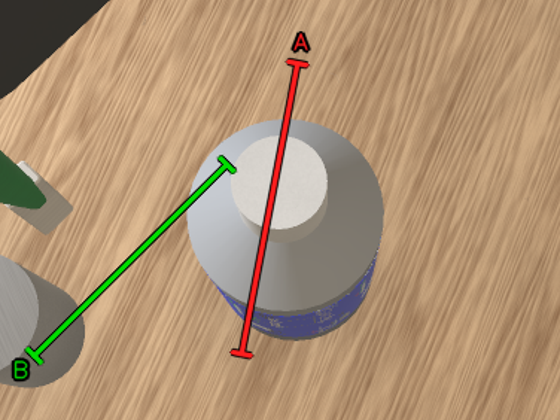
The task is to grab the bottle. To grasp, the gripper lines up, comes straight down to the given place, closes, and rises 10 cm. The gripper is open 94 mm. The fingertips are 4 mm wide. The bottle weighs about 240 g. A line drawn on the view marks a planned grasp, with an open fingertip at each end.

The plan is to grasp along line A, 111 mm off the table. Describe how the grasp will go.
It's held firmly, and lifts cleanly.
